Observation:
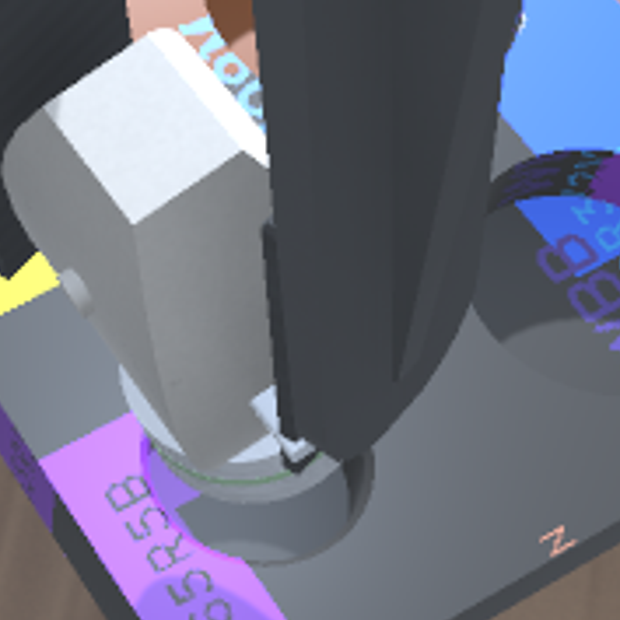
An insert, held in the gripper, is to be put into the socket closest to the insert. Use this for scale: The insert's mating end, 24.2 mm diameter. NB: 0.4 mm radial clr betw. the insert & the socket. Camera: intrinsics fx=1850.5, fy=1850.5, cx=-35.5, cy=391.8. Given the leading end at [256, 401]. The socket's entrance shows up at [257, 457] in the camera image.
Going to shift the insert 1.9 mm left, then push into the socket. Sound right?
Not yet. That move goes the wrong way. Swing the insert's rear end 15° right and 9° away from the camera, pivoting on its leading end. Shift the insert 1.9 mm right. Then push it straight in.
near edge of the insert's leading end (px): [230, 499]
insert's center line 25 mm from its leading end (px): [215, 305]
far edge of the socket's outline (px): [284, 367]
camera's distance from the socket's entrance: 21.5 cm
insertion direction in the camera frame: [0.01, 0.45, 0.89]
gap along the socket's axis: 14.1 mm
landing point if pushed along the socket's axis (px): [240, 456]
